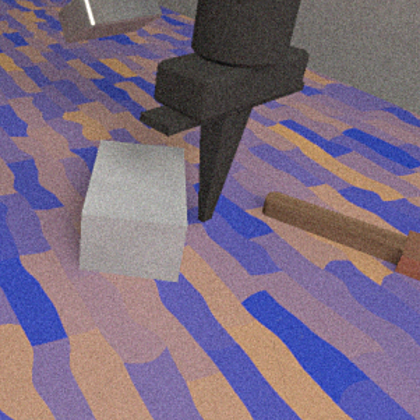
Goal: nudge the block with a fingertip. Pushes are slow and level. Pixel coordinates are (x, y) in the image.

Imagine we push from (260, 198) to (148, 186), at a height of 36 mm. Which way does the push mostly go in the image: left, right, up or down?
left

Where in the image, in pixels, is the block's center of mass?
(135, 204)

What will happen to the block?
It slides along with almost no turn.
